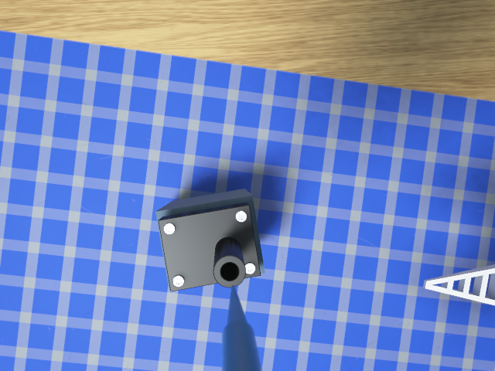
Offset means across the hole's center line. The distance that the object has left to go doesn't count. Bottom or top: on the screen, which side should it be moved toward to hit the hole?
bottom
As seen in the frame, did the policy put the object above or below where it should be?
Above
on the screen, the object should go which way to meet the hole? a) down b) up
a
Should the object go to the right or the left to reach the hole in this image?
The left
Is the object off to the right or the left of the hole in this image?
The right
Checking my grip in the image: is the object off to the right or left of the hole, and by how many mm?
Right, 0.7 mm
